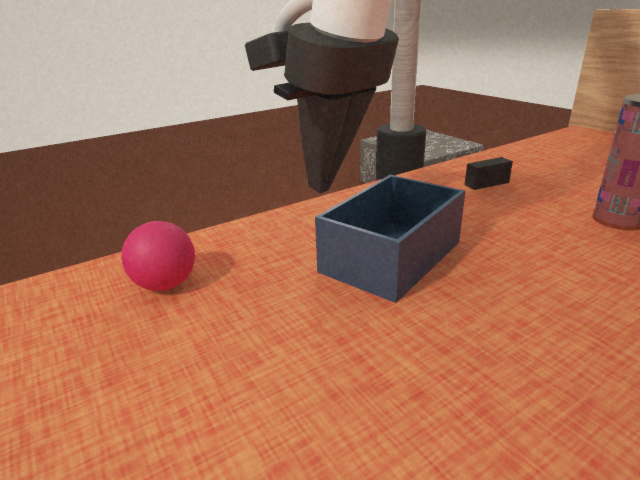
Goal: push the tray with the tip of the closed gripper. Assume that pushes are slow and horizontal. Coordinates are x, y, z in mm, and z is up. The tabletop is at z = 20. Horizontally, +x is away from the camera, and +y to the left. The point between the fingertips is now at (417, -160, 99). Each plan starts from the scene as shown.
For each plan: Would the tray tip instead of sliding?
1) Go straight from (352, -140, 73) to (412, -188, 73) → No.
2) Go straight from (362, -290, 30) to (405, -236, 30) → No.
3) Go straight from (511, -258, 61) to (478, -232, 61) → No.
